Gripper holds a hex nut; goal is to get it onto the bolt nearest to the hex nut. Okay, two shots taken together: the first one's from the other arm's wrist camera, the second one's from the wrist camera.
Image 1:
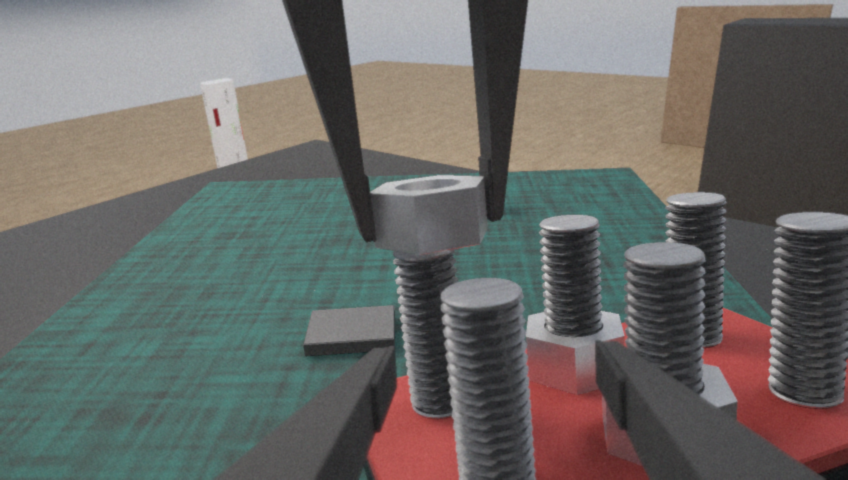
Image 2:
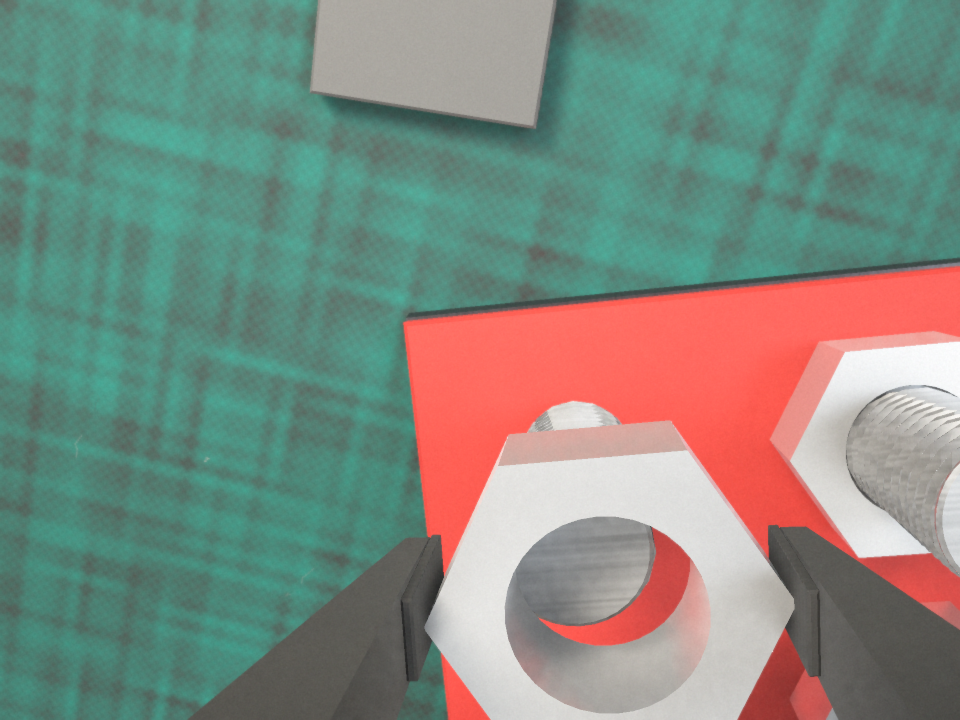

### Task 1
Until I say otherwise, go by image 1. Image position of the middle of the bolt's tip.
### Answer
(423, 248)
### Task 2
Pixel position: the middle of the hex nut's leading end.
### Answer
(432, 238)
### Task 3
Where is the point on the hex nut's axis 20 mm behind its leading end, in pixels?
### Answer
(428, 185)
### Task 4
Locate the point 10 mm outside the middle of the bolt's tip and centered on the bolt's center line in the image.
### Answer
(420, 222)
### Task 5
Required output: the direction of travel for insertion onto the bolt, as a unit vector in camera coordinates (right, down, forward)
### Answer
[0.11, 0.96, 0.25]
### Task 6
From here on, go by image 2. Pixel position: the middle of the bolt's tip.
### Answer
(573, 550)
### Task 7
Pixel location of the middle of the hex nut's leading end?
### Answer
(601, 561)
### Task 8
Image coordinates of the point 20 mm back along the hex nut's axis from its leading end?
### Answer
(606, 614)
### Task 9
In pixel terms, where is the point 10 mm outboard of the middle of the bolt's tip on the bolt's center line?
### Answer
(572, 573)
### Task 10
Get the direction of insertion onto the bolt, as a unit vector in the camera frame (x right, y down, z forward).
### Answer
[0.11, -0.11, 0.99]
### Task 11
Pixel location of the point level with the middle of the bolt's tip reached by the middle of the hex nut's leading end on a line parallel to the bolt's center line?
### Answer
(601, 554)
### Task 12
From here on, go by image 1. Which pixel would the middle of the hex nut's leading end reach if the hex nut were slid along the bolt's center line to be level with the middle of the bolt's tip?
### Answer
(433, 246)
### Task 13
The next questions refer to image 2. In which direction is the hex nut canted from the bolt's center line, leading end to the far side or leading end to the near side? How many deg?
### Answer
0°
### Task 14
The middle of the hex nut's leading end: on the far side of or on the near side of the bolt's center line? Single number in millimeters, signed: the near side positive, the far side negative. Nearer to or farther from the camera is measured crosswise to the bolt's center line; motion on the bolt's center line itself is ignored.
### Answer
-0.5
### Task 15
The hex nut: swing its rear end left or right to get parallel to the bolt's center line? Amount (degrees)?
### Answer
Left, 1°
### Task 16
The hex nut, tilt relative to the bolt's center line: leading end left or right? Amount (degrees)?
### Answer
Left, 1°
